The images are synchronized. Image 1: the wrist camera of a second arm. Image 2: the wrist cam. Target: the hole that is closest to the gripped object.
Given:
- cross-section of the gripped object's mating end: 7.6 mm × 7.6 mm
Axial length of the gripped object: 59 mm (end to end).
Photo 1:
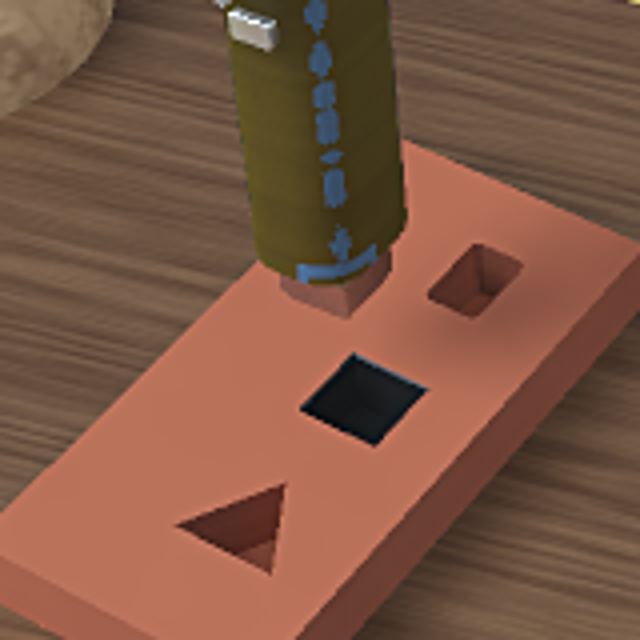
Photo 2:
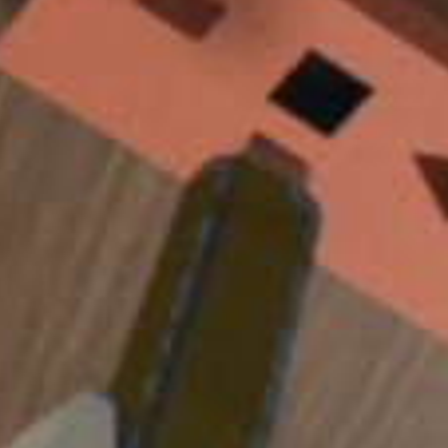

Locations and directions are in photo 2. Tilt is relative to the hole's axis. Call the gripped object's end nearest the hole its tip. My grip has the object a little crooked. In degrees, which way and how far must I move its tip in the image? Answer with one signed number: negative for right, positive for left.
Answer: 3°

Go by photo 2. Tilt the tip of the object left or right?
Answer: Left

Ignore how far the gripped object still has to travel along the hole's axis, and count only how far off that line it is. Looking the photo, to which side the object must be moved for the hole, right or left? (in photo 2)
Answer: Right

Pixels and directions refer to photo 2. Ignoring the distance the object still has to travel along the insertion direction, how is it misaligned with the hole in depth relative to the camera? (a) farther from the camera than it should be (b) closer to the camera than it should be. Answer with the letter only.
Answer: a
